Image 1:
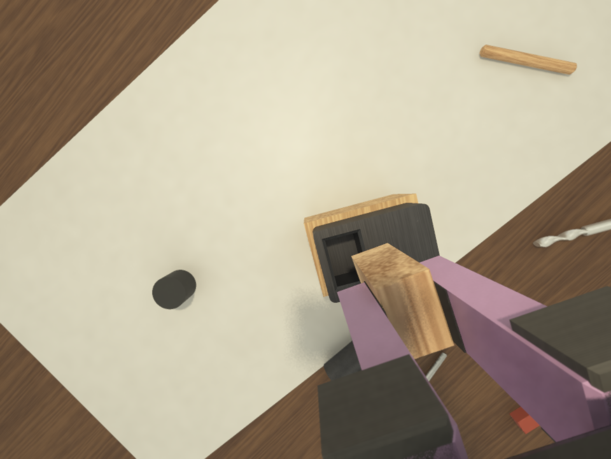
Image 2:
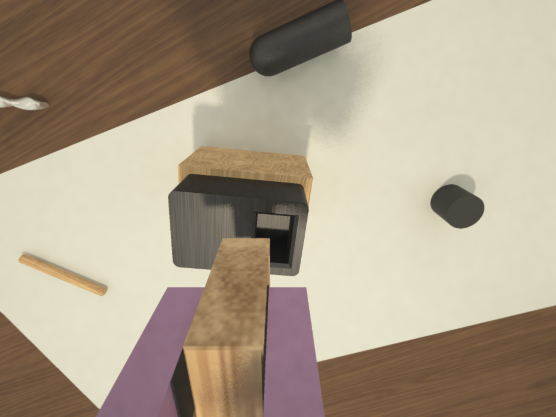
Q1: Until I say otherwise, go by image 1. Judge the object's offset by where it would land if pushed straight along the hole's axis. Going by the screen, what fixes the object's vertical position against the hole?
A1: Bring it higher
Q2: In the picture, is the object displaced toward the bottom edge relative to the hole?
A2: Yes
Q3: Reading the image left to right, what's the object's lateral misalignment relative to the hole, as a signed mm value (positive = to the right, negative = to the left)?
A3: +12.4 mm
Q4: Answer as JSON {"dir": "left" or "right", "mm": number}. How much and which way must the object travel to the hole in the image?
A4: {"dir": "left", "mm": 12.4}
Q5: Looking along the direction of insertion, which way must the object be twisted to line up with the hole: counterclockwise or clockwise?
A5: clockwise
